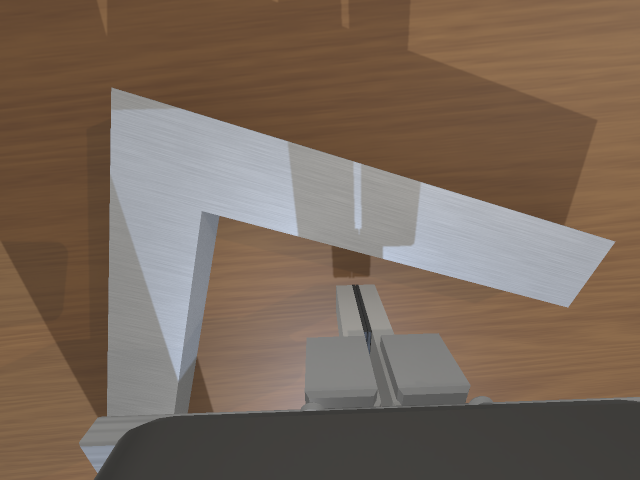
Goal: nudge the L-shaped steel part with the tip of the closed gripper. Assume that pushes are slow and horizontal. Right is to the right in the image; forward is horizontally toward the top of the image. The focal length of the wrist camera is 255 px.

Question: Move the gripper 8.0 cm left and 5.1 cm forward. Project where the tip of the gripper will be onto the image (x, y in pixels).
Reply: (129, 172)

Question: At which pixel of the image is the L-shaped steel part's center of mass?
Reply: (264, 278)

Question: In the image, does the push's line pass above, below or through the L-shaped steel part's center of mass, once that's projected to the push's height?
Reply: Above it

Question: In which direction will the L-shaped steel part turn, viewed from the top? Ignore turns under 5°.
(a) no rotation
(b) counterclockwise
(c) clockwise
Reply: b
